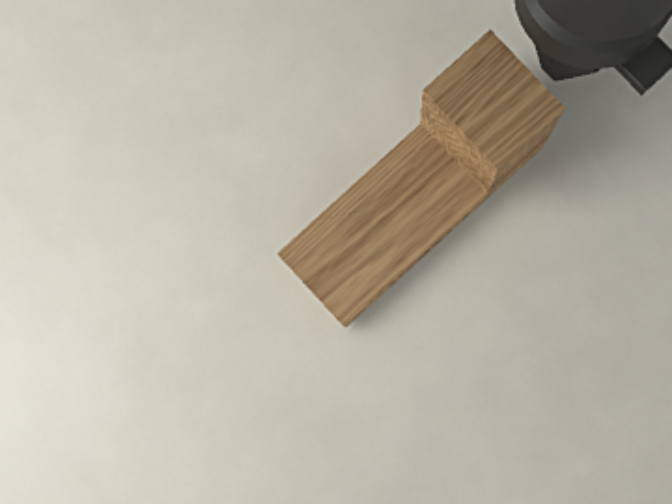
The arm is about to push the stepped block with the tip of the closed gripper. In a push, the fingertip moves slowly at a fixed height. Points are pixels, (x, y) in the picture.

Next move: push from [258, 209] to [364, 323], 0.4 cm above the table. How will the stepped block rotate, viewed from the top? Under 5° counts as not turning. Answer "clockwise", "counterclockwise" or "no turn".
counterclockwise
